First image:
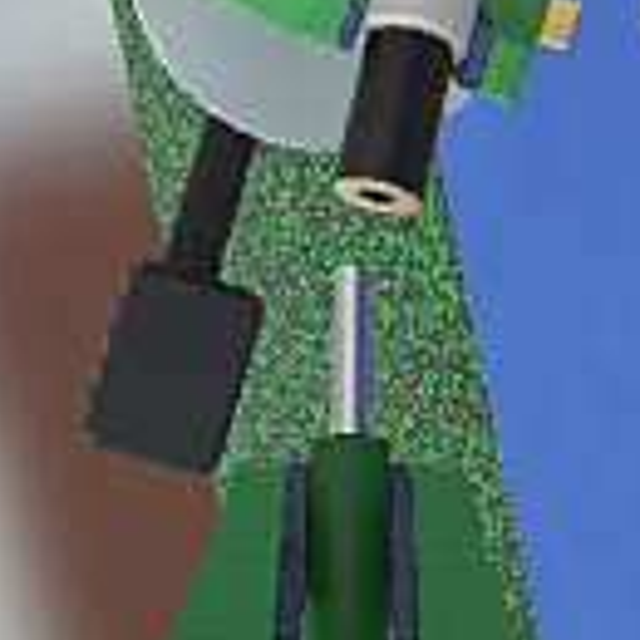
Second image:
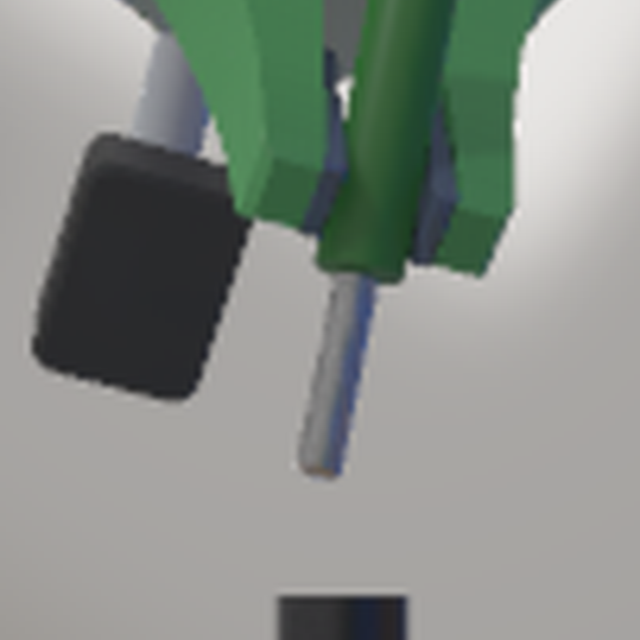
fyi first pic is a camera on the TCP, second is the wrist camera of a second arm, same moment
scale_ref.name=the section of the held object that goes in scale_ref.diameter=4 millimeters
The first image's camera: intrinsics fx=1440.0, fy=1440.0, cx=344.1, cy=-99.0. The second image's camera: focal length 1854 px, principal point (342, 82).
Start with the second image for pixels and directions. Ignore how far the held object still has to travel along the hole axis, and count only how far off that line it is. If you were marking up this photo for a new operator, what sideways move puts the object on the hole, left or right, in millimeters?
Right, 2.1 mm
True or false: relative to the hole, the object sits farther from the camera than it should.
True
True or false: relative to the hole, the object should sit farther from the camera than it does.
False
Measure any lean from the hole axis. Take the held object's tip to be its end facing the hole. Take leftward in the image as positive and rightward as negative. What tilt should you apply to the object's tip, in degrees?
-11°
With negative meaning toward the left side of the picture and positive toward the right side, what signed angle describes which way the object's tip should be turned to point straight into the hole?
+11°
